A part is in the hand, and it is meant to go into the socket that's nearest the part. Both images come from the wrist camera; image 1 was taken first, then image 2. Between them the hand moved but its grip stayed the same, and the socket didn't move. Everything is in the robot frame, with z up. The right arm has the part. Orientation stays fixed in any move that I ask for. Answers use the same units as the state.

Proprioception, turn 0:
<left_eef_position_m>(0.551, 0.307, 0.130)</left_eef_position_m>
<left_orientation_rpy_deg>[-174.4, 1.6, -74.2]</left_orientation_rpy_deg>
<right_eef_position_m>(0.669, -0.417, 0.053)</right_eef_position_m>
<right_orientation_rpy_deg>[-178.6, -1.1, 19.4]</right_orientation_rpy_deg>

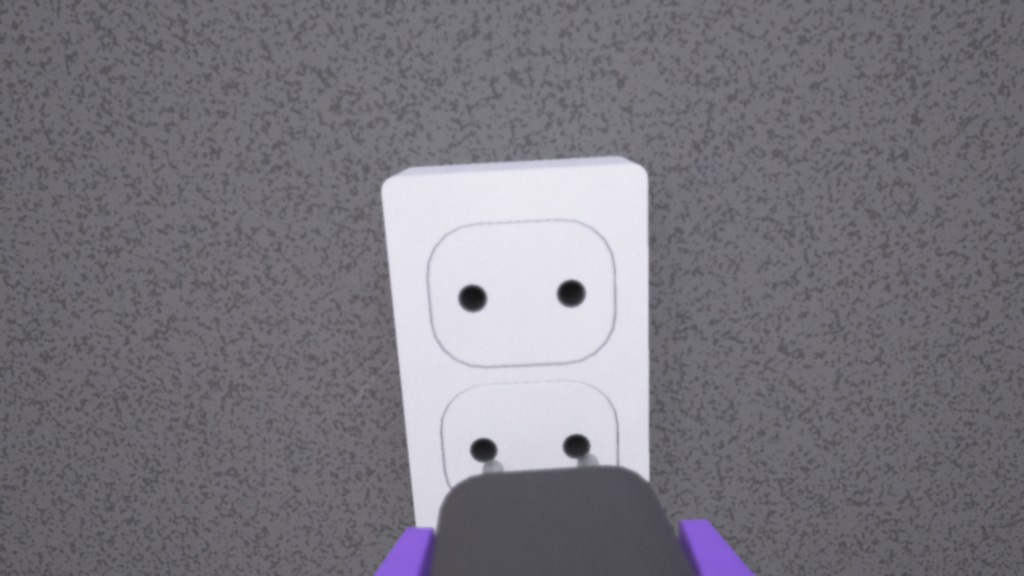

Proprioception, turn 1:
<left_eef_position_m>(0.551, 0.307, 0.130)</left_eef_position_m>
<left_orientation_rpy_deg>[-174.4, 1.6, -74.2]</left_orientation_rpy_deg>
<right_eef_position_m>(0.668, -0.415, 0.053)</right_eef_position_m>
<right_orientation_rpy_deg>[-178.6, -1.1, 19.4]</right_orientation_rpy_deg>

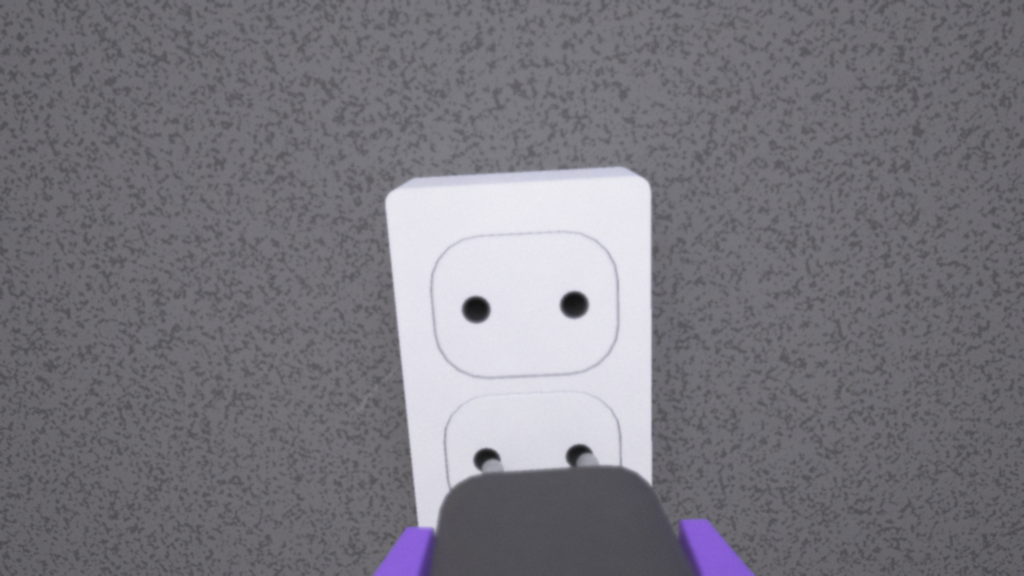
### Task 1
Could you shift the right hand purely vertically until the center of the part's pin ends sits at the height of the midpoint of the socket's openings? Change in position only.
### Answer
(0.000, 0.000, -0.003)

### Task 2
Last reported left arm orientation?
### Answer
[-174.4, 1.6, -74.2]

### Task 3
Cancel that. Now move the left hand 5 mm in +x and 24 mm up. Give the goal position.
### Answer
(0.556, 0.307, 0.154)
